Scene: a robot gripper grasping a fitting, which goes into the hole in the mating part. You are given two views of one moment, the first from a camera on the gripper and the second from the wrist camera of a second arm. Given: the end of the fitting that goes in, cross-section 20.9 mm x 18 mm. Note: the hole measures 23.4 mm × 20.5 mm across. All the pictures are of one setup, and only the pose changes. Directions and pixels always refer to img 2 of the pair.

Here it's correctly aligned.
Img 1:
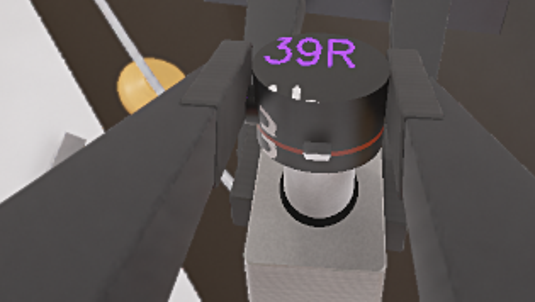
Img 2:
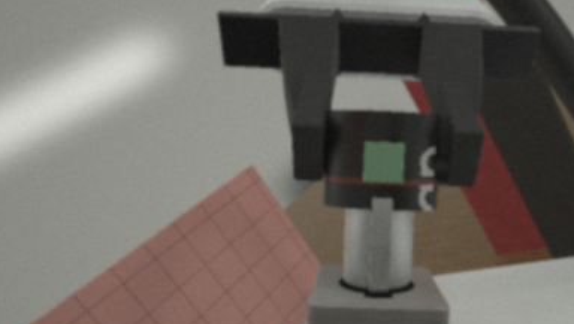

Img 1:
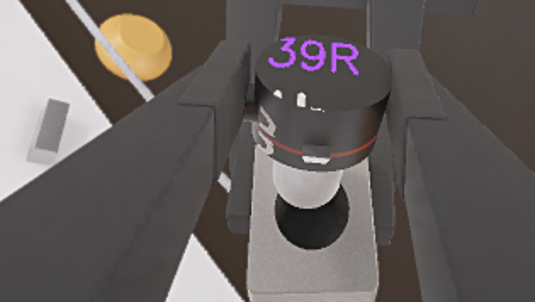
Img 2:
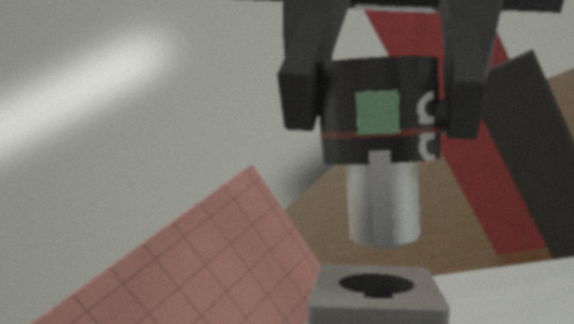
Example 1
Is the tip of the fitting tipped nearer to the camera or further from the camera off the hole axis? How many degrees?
further, 3.9°

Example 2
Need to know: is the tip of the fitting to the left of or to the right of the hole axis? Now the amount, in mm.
right, 2 mm

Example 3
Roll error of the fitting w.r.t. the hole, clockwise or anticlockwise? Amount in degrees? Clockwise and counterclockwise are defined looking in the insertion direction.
clockwise, 4.2°

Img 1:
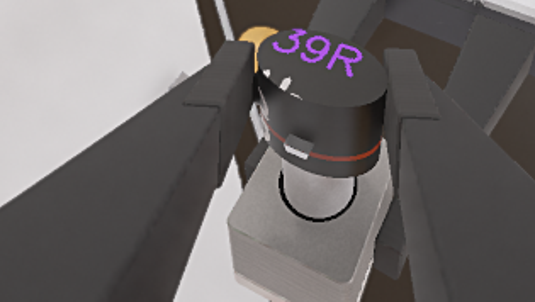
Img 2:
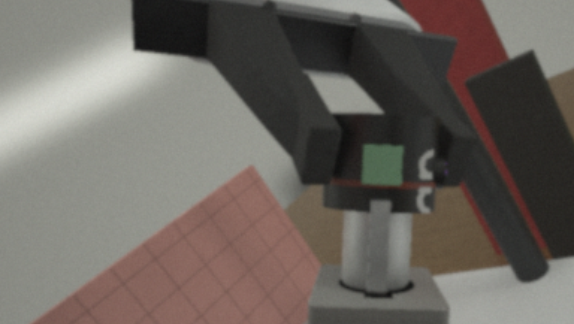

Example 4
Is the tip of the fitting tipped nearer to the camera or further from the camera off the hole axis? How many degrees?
0.0°

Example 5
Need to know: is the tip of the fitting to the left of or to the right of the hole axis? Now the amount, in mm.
0 mm

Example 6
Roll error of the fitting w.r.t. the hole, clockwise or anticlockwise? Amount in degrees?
0.0°

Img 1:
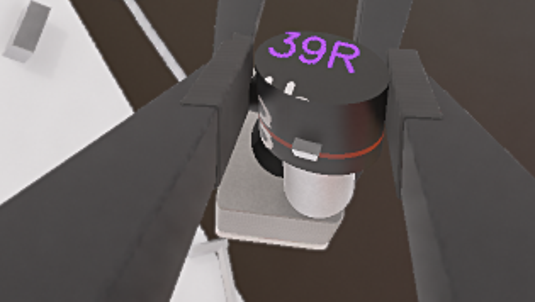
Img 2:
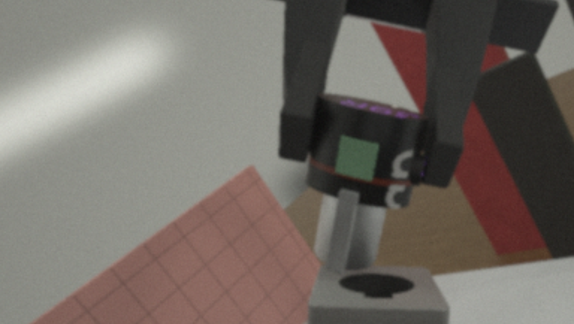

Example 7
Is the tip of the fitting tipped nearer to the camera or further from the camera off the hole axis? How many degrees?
further, 13.6°

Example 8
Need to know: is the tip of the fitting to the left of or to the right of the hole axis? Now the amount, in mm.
left, 9 mm

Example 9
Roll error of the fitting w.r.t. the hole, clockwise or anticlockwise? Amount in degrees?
clockwise, 12.2°
